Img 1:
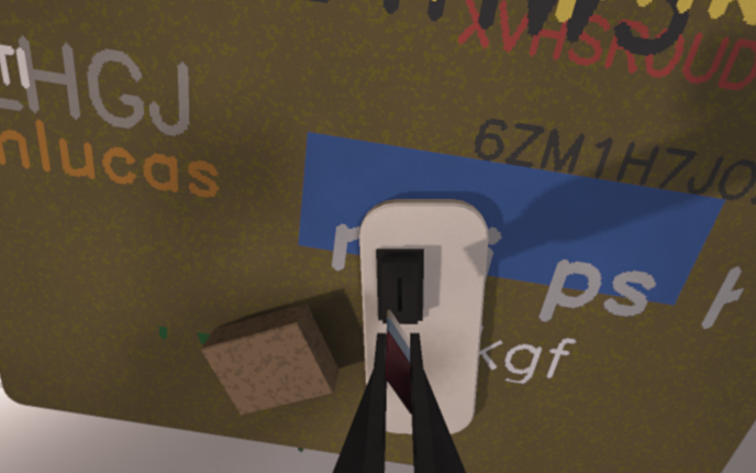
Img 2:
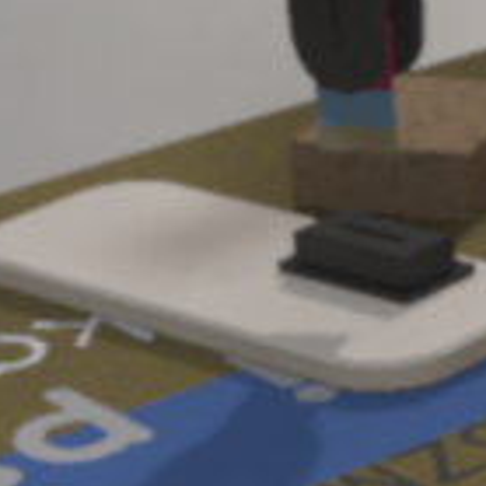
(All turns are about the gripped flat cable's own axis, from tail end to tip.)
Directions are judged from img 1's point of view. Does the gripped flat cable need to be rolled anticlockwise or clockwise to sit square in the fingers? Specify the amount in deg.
Clockwise, 29°
